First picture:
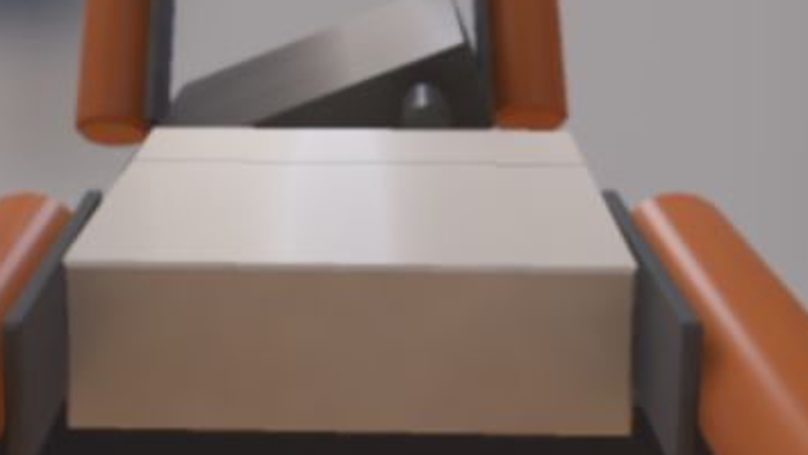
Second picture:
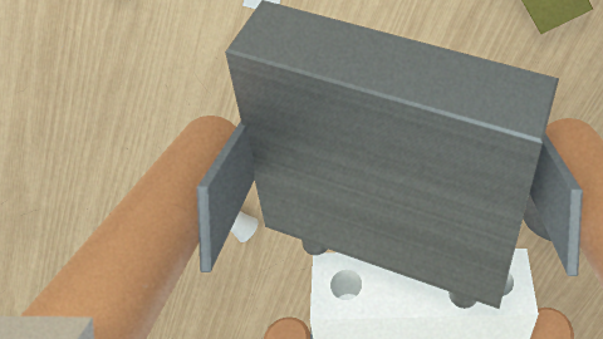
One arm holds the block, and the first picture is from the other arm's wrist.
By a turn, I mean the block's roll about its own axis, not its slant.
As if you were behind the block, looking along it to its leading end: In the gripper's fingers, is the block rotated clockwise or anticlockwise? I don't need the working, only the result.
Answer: clockwise
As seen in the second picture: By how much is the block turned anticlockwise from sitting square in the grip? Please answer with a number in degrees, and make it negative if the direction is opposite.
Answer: -19.7
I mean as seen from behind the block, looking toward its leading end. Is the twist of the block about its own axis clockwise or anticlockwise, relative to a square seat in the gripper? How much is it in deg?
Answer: 19.7° clockwise
